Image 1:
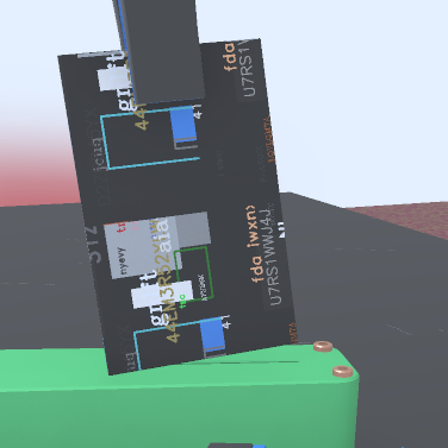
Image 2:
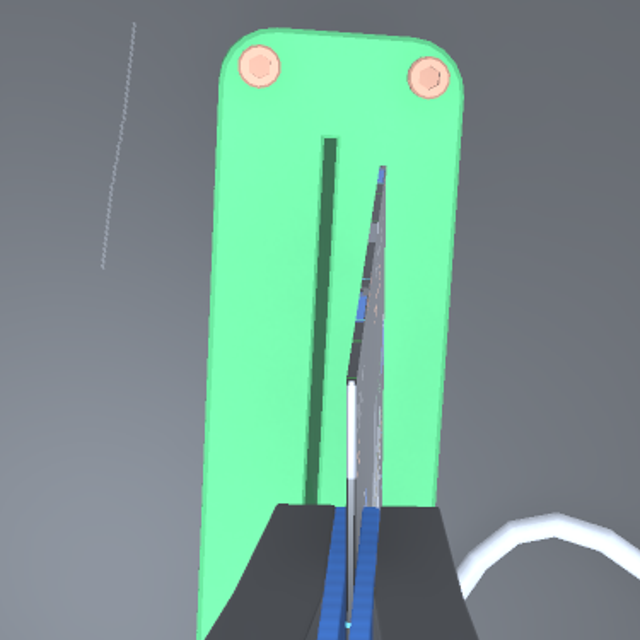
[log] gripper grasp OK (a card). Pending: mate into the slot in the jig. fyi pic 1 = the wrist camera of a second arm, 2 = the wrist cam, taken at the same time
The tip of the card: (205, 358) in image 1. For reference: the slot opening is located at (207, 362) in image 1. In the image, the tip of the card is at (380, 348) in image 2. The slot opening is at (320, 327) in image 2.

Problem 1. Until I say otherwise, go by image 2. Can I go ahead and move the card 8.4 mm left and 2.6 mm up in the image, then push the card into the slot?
No. Tilt the card's tail end 8 deg right and 8 deg up in the image, pivoting on its tip. Turn it 3 deg clockwise, as seen from its tail end. Then make that move, and push it straight in.
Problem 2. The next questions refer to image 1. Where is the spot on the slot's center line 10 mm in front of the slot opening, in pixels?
(208, 329)
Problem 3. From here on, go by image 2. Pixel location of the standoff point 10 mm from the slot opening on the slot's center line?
(325, 340)
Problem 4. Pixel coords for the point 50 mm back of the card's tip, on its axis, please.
(366, 491)
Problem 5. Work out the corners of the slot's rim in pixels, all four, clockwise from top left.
(324, 141), (337, 142), (317, 505), (304, 504)
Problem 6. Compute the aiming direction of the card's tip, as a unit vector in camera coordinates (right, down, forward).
[0.00, -0.33, 0.94]
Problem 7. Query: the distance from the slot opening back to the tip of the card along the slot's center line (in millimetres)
4.0 mm
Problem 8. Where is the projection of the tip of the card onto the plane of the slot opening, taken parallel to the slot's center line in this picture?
(378, 343)
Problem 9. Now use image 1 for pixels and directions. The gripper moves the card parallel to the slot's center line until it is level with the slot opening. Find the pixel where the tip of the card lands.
(205, 372)
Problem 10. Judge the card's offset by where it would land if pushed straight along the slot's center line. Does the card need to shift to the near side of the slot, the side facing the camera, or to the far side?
far
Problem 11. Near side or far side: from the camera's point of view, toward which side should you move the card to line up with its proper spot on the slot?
Far side
